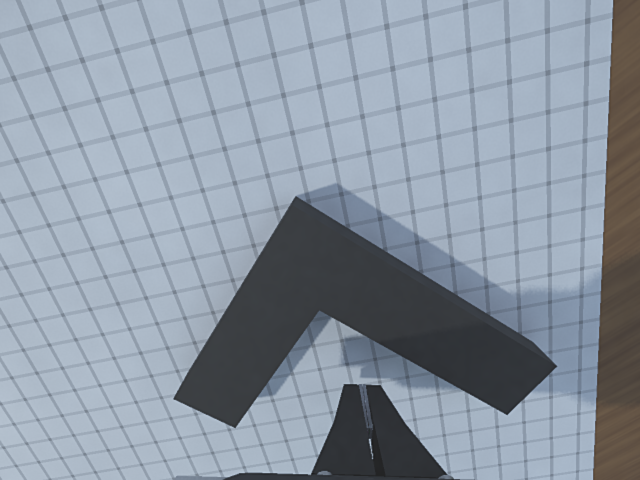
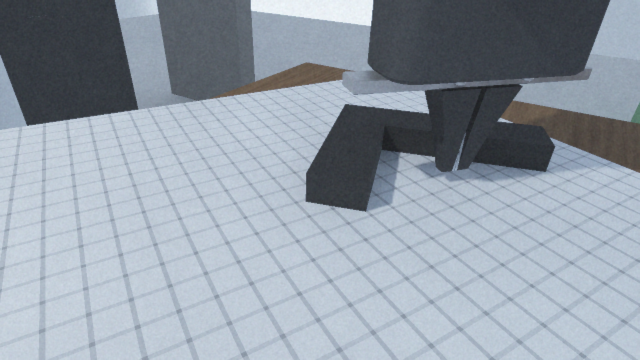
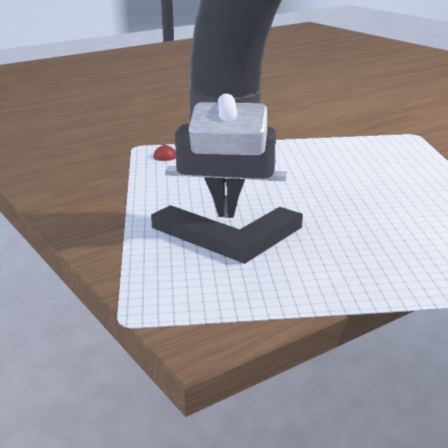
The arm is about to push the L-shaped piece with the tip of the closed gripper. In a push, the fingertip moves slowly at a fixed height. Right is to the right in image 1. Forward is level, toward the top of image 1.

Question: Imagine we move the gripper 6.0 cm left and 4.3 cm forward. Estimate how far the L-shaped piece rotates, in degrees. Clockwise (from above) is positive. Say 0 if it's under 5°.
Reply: 26

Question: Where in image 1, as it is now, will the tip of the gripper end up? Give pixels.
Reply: (214, 300)

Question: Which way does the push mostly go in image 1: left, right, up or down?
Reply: left

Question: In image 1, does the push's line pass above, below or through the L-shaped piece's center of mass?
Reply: Below it

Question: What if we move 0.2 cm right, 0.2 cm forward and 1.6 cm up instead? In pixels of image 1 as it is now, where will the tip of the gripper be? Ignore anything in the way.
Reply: (371, 414)
